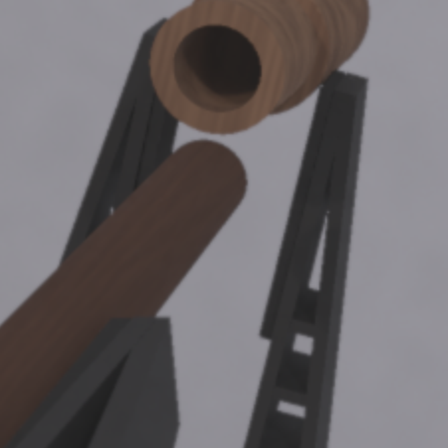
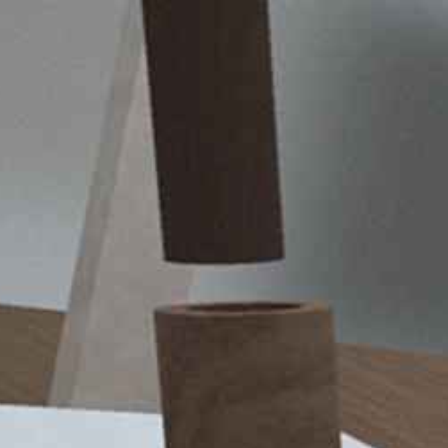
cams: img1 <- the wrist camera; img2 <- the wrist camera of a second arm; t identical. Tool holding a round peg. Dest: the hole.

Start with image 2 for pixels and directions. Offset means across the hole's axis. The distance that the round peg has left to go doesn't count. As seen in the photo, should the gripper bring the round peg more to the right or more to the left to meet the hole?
It should bring it more to the right.
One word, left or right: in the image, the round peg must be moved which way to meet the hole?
right
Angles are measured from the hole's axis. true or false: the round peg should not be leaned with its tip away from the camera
true
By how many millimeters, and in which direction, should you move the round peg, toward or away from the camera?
10.6 mm away from the camera
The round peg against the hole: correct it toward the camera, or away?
away
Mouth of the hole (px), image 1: [217, 68]
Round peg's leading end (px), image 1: [206, 179]
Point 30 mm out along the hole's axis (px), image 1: [139, 119]
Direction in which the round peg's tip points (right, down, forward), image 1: [-0.01, -0.33, 0.95]
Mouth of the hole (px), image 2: [244, 307]
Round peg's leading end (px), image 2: [225, 258]
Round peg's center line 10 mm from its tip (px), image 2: [214, 116]
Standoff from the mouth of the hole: 4.4 mm
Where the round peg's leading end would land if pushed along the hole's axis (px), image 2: [229, 319]
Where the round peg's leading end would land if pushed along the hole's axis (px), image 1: [215, 170]
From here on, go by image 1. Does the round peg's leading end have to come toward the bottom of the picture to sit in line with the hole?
No
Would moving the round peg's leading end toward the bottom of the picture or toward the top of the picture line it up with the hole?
Up
